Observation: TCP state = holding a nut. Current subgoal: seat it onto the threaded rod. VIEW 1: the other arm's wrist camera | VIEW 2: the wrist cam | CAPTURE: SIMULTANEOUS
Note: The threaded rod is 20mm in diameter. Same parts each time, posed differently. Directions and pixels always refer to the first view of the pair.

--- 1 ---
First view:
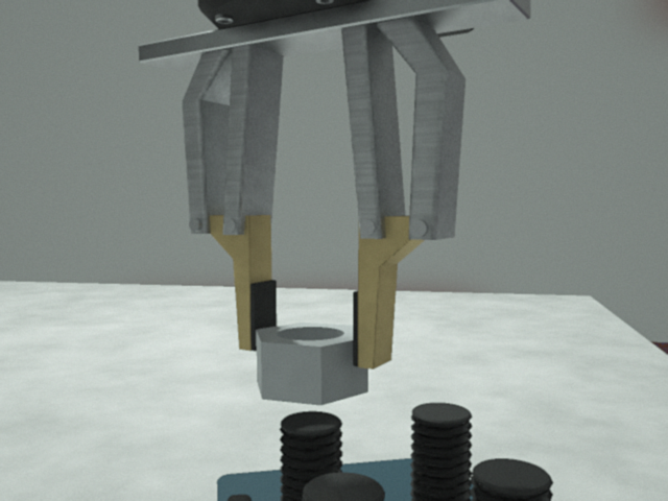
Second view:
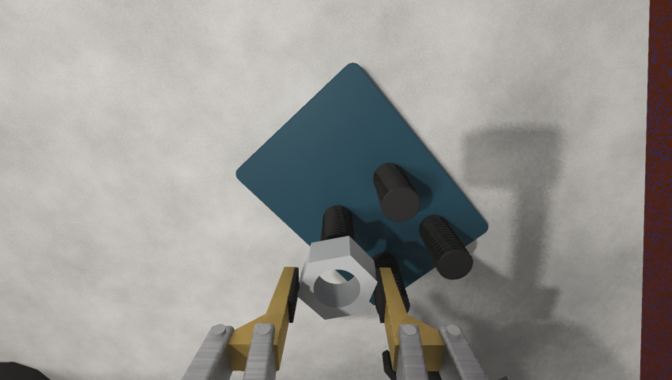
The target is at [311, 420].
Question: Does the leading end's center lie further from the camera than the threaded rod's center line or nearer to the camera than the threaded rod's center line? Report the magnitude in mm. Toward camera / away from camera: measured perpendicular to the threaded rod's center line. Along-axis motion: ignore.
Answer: 0 mm
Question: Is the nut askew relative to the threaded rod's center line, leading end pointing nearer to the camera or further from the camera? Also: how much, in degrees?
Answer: 0°
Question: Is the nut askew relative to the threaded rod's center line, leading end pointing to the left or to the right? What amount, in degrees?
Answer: 0°
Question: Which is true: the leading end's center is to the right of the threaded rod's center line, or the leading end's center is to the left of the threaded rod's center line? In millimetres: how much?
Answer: 0 mm
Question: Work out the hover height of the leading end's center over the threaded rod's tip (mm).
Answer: 11 mm

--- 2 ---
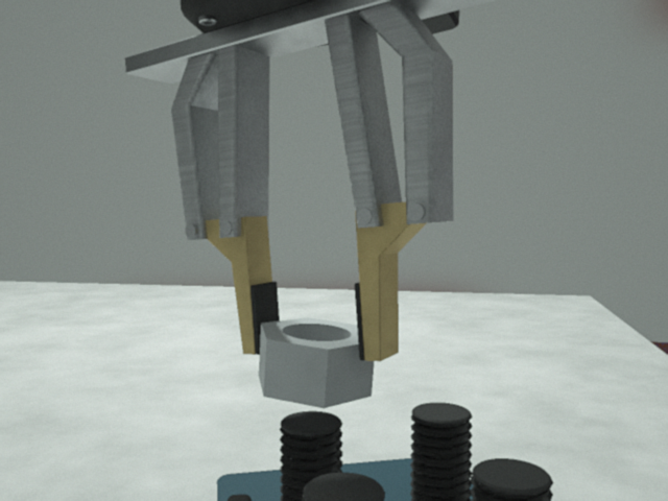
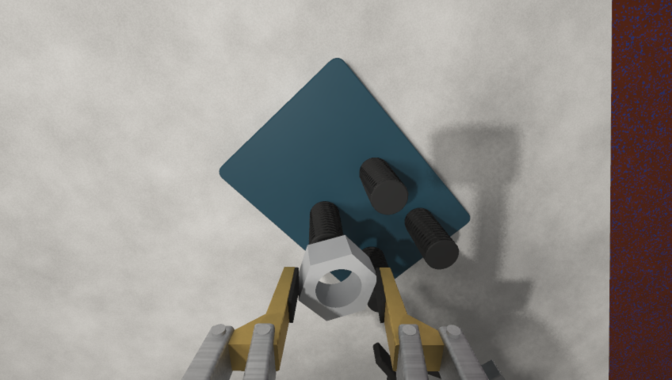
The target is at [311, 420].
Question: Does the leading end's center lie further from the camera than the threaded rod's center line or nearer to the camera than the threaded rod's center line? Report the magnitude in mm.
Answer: nearer, 3 mm
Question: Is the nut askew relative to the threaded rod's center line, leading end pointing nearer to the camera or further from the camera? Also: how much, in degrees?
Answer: further, 3°
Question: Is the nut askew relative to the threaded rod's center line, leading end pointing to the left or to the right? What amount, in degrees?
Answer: left, 4°
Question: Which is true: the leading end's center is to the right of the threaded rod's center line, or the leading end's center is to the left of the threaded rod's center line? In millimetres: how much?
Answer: right, 1 mm
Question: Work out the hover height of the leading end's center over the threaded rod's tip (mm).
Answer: 12 mm

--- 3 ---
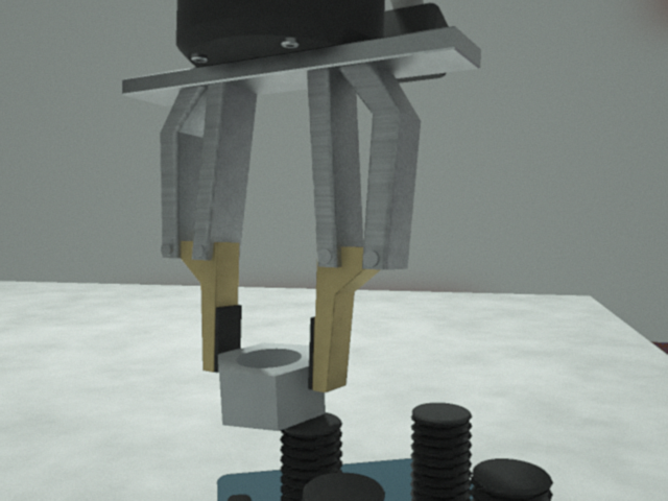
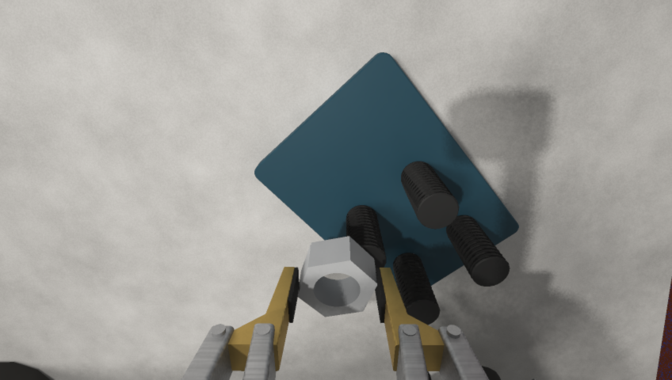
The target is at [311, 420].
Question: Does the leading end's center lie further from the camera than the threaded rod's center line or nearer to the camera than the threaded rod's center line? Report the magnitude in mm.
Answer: further, 8 mm
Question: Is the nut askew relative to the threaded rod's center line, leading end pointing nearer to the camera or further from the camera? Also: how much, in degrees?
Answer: further, 3°
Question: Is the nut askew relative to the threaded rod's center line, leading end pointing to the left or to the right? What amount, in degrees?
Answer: right, 2°
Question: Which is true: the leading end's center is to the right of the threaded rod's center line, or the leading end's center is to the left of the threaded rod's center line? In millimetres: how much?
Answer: left, 12 mm
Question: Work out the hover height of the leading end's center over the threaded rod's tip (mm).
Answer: 1 mm

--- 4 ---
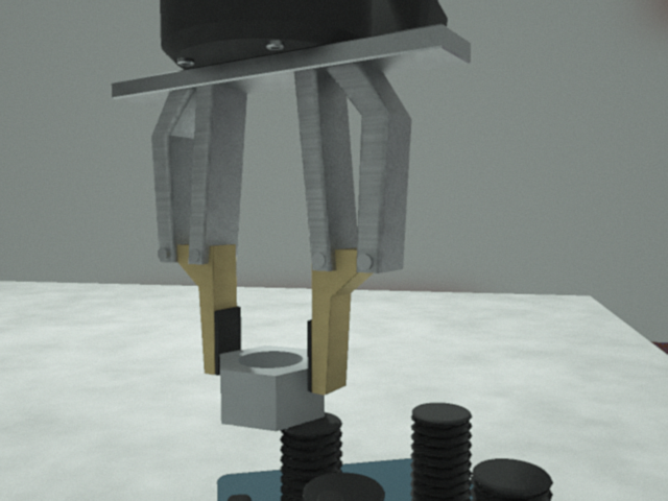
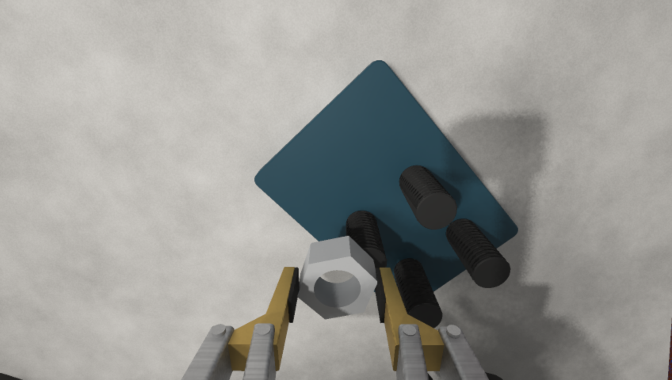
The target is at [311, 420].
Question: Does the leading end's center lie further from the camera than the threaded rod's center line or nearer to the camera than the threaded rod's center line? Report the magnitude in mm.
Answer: further, 9 mm
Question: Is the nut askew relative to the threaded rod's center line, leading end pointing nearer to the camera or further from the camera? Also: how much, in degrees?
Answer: further, 1°
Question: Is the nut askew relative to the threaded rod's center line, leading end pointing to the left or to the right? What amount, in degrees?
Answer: 0°
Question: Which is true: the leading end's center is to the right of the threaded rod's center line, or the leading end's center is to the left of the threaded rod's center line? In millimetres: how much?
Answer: left, 13 mm
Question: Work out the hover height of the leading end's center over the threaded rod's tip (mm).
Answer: 1 mm

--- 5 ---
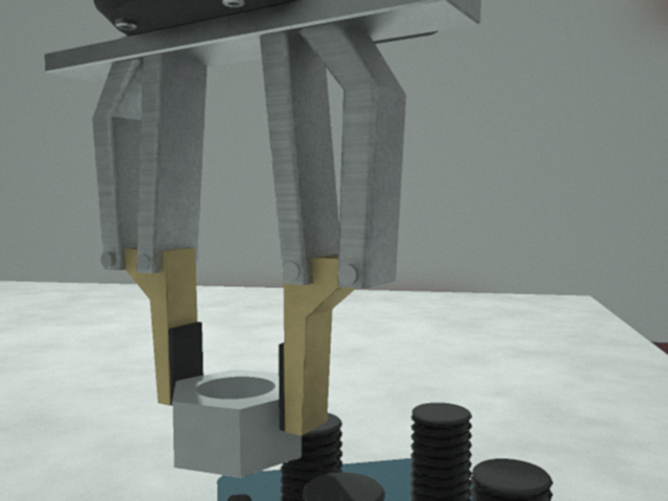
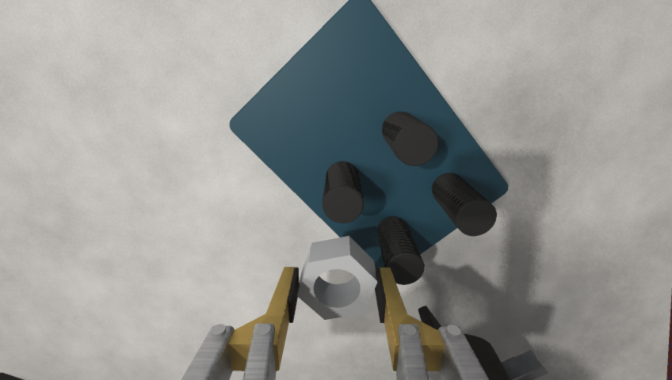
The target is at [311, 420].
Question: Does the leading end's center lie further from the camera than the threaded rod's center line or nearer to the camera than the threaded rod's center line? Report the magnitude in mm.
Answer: nearer, 25 mm
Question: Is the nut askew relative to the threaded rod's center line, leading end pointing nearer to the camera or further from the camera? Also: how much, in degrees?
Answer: 0°
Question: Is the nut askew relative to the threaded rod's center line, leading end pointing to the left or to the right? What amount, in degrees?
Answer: 0°
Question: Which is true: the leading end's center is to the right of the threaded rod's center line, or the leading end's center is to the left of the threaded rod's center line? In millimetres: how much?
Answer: left, 21 mm
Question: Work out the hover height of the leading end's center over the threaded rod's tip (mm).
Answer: 2 mm

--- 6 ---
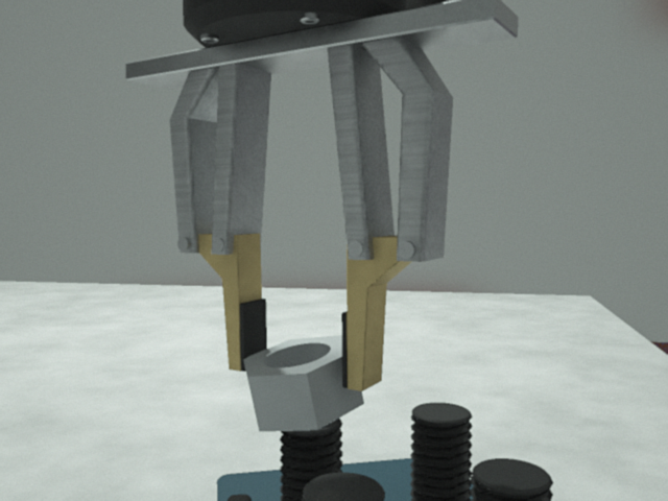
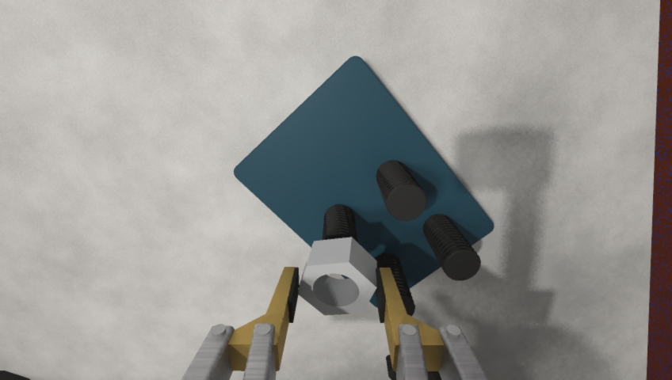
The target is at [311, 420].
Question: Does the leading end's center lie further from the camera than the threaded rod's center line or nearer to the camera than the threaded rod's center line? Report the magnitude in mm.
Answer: nearer, 1 mm
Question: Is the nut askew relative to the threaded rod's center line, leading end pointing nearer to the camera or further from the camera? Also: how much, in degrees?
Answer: further, 4°
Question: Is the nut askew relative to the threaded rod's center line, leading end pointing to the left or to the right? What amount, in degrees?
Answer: right, 11°
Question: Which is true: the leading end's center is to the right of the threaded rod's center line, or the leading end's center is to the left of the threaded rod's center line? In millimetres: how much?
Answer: left, 1 mm
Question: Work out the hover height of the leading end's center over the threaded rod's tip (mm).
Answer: 5 mm
